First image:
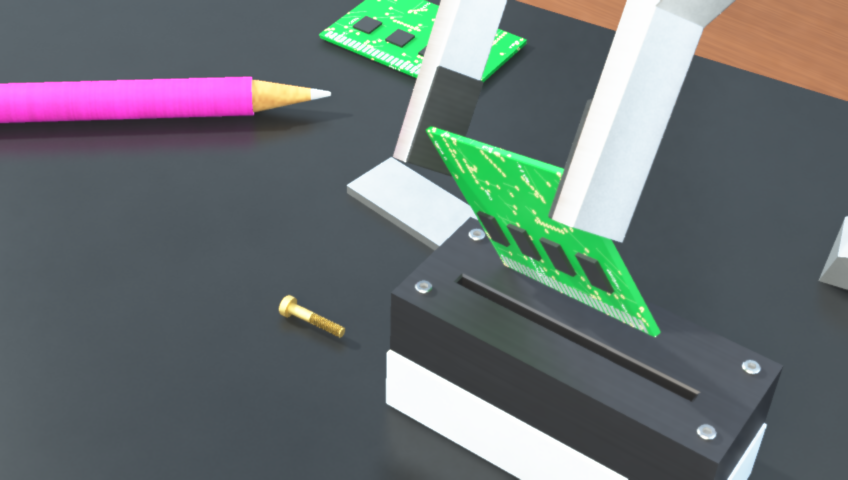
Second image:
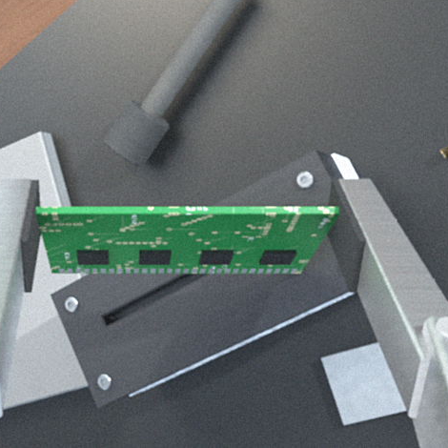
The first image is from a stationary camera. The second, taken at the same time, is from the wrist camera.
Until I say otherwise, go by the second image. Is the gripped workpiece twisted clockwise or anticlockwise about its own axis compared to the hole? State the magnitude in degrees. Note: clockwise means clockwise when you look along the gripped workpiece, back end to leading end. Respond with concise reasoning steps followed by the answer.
Across its leading end, its midline runs from (56, 270) to (295, 270)
Matched to the hole, that would run from (63, 314) to (283, 228)
So it's rolled about 22° clockwise
=> Clockwise, 22 degrees
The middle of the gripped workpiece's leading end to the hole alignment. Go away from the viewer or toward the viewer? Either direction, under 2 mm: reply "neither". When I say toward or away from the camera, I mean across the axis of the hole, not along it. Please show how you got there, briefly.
The second image: leading end at (176, 270), hole at (198, 272)
The first image: leading end at (575, 296), hole at (572, 334)
Let g be the gap along the axis, d the offset away from the second image's camera, and s the offset downward in the second image
s ≈ -1.3 mm
In the second image it looks 5.3 mm out along the axis: 0.36 g + 0.93 d + 0.01 s = 5.3
In the first image it looks 8.5 mm out along the axis: 0.69 g - 0.48 d + 0.53 s = 8.5
Solving: g = 13.6 mm, d = 0.4 mm
=> neither
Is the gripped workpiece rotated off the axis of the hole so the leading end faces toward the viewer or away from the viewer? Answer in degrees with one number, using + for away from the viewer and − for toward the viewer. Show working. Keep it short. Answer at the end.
Leading end at (176, 270)
30 mm back along its center line: (184, 228)
If it were straight, that would be at (121, 277)
The difference has a component of 59.3 px toward the viewer
At about 4.32 px/mm, that's 59.3 / 4.32 = 13.7 mm
Its back end leans asin(13.7 / 30) = 27° that way, so its leading end points away from the viewer
=> 27
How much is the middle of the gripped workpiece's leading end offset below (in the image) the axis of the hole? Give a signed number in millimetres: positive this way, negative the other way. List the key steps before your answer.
Leading end at (176, 270), hole at (198, 272)
Gap along the axis ≈ 13.5 mm
Pushed straight in, it lands at (196, 268)
Its miss has a component of 5.0 px toward the top of the picture
Scale that way ≈ 3.89 px/mm
Offset = 5.0 / 3.89 = 1.3 mm
=> -1.3
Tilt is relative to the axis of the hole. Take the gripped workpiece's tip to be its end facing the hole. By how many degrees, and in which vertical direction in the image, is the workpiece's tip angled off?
16° down
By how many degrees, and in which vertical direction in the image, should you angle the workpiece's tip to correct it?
16° up
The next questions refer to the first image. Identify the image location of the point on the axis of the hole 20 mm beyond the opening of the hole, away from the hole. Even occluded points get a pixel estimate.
(582, 271)
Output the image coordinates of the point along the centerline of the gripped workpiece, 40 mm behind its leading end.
(493, 150)
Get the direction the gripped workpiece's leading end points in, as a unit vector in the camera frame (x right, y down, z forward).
[0.47, 0.77, 0.44]
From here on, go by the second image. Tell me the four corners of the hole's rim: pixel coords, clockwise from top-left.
(101, 317), (301, 213), (306, 223), (105, 326)
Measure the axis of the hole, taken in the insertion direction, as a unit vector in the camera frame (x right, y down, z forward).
[0.44, 0.04, 0.90]
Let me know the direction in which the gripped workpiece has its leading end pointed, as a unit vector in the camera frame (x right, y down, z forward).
[0.00, 0.39, 0.92]
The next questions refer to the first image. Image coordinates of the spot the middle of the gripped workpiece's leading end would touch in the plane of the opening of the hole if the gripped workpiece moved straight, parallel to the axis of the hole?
(569, 338)
